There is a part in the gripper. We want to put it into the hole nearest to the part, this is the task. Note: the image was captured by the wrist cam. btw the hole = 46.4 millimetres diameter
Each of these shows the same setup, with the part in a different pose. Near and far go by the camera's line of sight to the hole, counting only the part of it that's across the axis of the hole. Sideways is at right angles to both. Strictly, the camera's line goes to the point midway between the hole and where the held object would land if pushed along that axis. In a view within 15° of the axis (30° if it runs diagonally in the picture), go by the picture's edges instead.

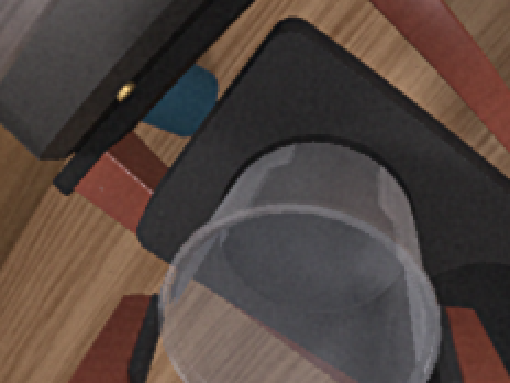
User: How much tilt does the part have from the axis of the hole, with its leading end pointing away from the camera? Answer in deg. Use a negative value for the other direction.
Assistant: 0.3
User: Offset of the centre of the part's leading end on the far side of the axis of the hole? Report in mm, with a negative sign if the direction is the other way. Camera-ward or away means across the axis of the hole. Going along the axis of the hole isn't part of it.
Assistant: -3.8
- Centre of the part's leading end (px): (318, 233)
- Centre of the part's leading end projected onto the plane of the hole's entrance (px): (318, 213)

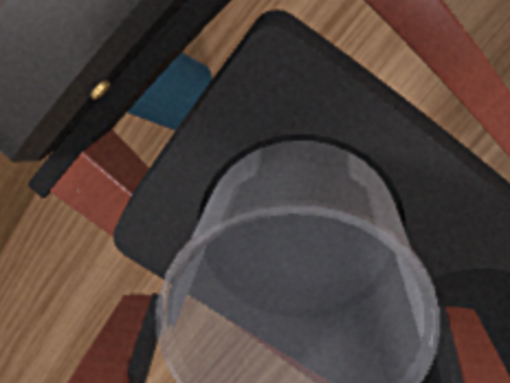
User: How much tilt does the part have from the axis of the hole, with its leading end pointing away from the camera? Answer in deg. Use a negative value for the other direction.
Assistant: 0.2
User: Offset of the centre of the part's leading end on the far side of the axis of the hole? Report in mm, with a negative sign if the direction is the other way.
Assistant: -1.1
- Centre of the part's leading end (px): (301, 231)
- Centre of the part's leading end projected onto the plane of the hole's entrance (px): (301, 227)

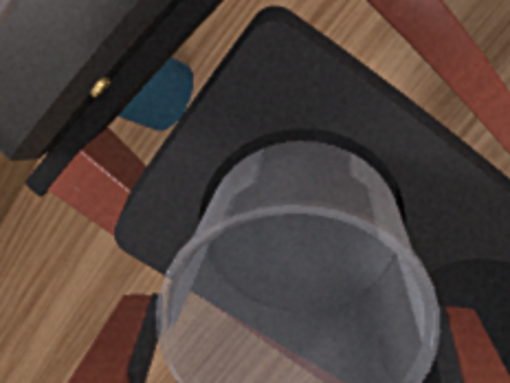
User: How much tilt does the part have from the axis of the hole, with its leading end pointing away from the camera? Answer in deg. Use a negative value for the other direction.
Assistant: 0.6
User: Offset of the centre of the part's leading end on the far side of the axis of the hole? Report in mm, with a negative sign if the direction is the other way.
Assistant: -0.4
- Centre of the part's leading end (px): (303, 231)
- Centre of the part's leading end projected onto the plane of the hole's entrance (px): (303, 224)

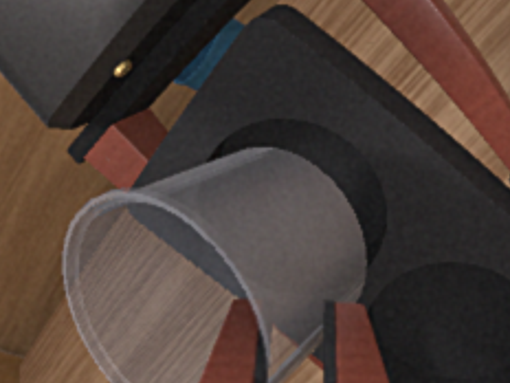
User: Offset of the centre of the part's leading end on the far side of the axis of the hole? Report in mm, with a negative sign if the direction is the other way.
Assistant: -2.7
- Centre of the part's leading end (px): (279, 241)
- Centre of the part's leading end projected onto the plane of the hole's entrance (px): (299, 205)

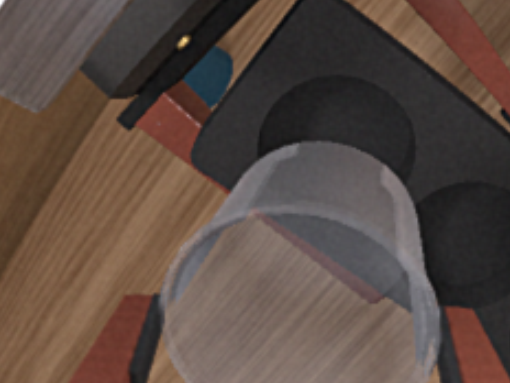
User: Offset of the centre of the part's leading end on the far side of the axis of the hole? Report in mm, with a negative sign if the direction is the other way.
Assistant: -4.7
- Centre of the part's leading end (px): (321, 231)
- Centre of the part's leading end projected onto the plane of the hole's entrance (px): (320, 136)

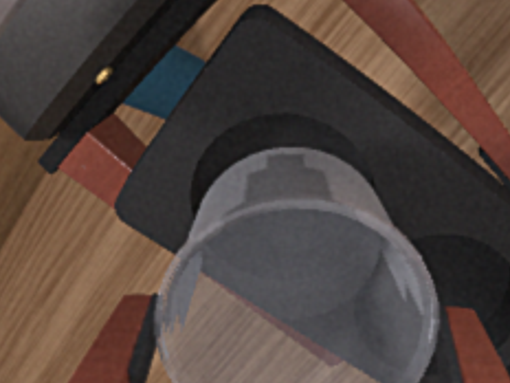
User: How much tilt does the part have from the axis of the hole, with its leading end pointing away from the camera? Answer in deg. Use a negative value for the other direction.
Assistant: 4.1
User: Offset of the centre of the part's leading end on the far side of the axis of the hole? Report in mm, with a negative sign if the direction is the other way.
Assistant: -2.3
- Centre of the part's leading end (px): (290, 238)
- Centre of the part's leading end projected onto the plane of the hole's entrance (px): (293, 193)

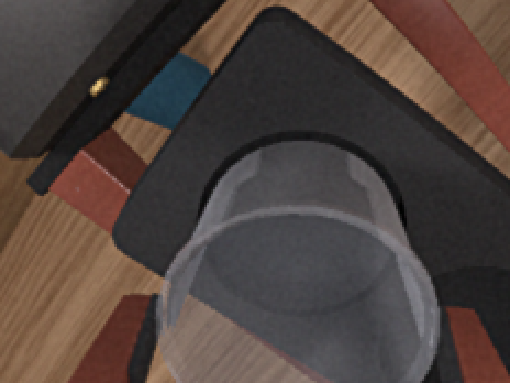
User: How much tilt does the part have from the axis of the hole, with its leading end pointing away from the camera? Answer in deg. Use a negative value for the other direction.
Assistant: 0.0
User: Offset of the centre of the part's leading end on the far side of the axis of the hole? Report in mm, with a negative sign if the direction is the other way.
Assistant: 0.0
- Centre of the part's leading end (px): (301, 231)
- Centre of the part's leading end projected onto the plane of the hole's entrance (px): (301, 229)

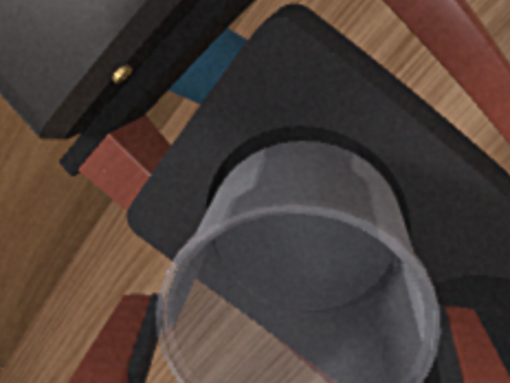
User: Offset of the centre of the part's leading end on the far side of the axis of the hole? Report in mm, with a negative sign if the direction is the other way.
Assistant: 0.0
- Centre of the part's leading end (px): (305, 231)
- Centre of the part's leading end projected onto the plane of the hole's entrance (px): (307, 225)
